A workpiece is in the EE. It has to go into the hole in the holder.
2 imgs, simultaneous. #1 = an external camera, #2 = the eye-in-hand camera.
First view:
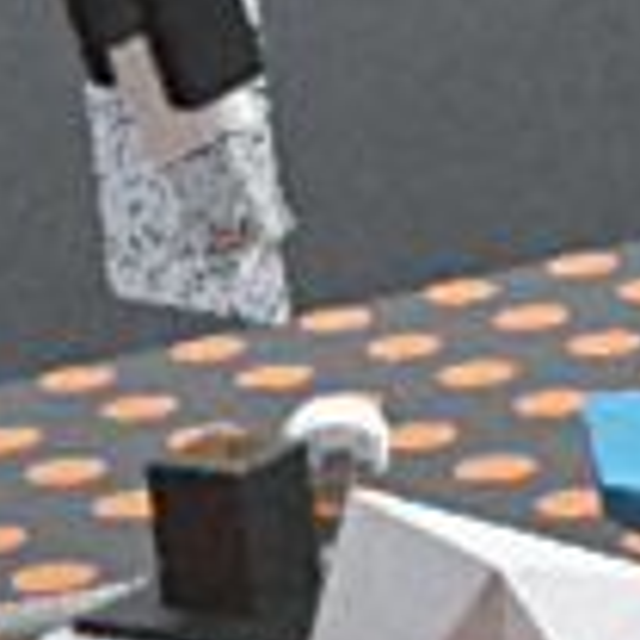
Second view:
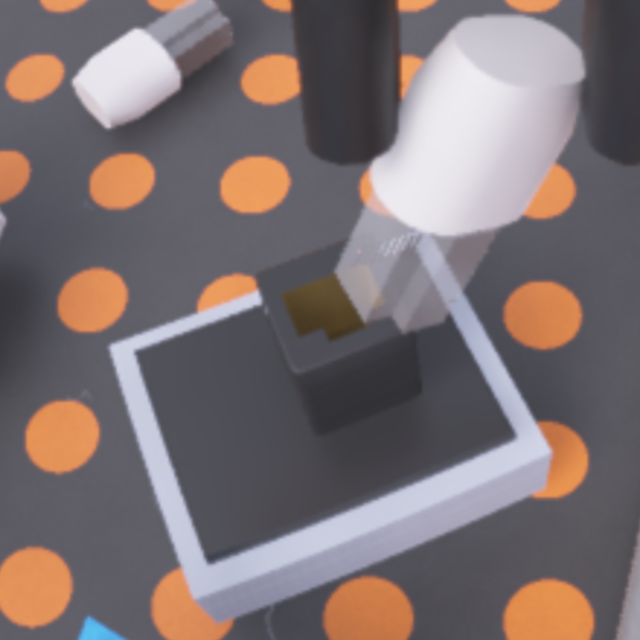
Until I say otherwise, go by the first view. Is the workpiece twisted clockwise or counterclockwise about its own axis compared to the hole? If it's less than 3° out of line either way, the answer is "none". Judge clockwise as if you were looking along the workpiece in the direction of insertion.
Counterclockwise

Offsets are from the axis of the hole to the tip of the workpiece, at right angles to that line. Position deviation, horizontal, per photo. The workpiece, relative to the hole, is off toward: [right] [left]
Right

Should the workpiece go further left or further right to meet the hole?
left

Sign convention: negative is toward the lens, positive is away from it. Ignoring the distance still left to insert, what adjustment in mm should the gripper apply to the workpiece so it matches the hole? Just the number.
-14

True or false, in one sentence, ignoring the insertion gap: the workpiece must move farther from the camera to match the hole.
False, it must not move farther from the camera.

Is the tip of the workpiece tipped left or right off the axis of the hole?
Right

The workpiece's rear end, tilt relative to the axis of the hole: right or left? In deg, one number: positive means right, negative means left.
-19.4

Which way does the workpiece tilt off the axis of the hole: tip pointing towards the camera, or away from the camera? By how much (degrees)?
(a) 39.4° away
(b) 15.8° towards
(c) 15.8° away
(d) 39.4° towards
b

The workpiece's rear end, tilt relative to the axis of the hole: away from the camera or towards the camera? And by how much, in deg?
Away, 15.8°

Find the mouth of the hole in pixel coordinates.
x=225, y=450

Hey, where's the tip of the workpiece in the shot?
x=253, y=248

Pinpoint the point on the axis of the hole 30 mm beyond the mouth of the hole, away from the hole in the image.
x=202, y=233

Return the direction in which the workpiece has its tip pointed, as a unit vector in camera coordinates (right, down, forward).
[0.43, 0.90, 0.07]

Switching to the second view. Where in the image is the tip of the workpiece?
x=395, y=288

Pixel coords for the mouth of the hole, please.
x=332, y=298

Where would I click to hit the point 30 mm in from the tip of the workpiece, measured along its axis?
x=512, y=68

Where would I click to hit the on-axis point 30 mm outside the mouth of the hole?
x=302, y=157

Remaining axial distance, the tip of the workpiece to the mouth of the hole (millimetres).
24 mm

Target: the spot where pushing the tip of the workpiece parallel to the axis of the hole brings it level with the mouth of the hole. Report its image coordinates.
x=407, y=386

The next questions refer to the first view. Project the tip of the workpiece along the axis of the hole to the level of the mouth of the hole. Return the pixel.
x=271, y=416
